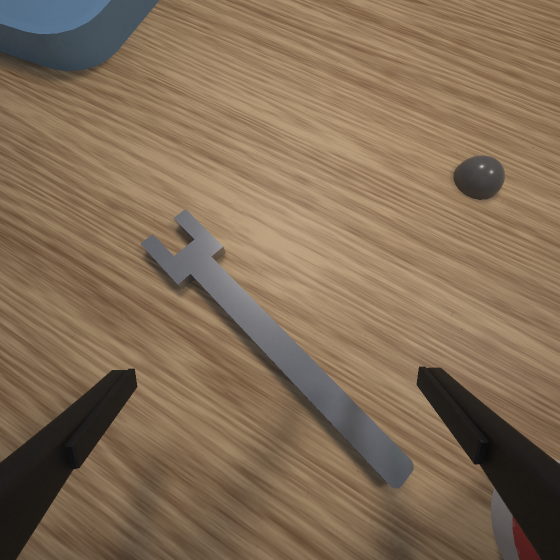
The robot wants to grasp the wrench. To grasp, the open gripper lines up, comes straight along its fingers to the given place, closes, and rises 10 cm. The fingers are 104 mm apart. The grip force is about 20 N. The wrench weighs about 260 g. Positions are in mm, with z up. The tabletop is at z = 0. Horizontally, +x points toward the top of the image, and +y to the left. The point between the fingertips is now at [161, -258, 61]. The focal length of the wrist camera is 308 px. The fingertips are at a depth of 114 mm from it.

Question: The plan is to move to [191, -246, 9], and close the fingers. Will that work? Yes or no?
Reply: No

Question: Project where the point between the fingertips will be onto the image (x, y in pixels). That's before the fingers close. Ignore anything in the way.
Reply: [257, 324]
